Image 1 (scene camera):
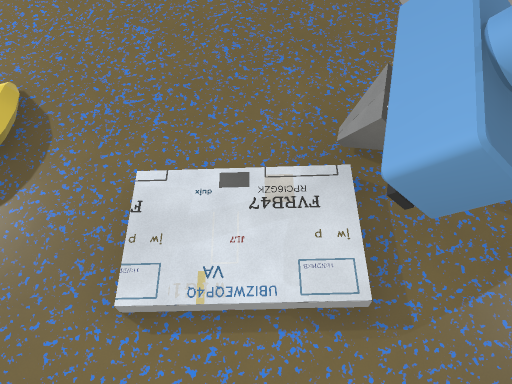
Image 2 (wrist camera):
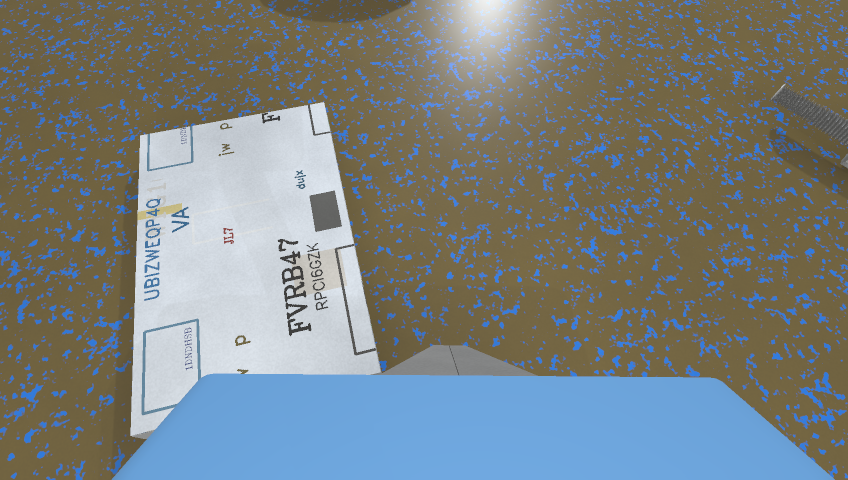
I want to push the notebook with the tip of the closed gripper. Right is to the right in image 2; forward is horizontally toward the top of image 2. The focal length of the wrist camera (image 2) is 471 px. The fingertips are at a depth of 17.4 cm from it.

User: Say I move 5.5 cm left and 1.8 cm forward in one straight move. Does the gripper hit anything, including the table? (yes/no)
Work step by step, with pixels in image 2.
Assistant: Path of the gripper's tip: (448, 352) to (304, 307)
Height above the table: 0.6 cm to 0.6 cm
After 1.6 cm, a finger hits the notebook at (378, 371).
Answer: yes

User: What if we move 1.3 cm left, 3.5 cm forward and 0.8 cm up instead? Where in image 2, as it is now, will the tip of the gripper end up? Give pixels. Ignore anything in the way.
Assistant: (415, 258)

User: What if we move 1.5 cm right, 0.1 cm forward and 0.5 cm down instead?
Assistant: (486, 354)
